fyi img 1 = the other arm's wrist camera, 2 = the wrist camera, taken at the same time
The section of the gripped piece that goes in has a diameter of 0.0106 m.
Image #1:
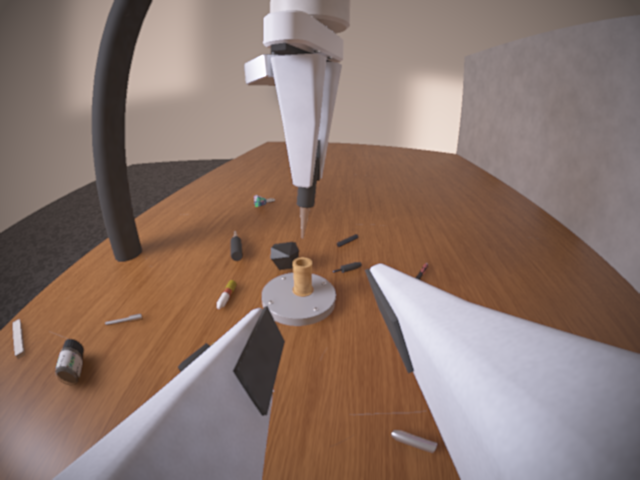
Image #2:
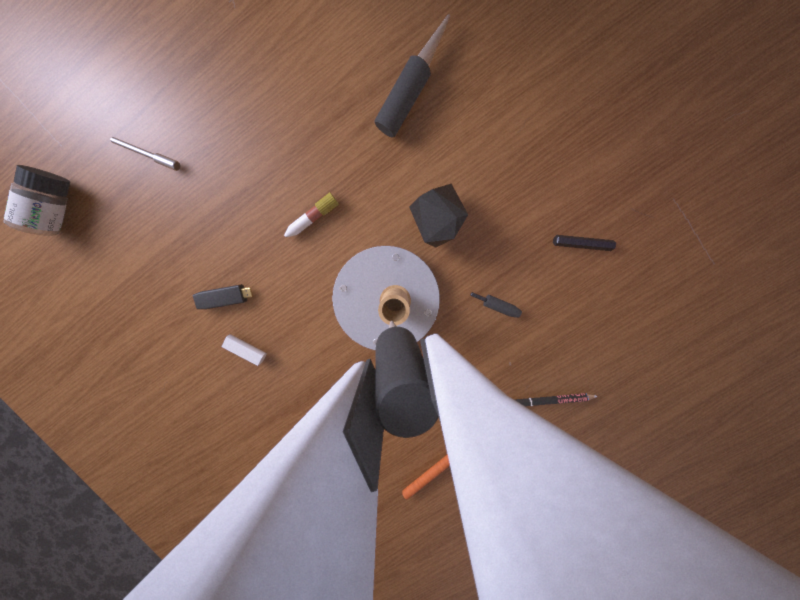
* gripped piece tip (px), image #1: (302, 238)
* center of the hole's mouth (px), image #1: (302, 262)
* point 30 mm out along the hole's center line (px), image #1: (302, 238)
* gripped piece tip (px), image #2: (391, 322)
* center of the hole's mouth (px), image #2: (393, 310)
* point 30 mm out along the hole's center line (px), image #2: (392, 321)
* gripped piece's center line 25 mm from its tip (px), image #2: (394, 337)
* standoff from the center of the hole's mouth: 30.5 mm
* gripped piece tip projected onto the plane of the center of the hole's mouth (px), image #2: (393, 311)
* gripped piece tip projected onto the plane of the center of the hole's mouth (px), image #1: (303, 262)
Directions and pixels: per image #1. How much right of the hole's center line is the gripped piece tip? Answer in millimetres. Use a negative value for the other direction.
0.4
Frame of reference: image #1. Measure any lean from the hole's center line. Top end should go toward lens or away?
toward
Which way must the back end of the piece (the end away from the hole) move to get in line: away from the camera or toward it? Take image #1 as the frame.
Toward it
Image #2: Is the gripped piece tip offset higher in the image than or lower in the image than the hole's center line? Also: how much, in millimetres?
0.8 mm lower
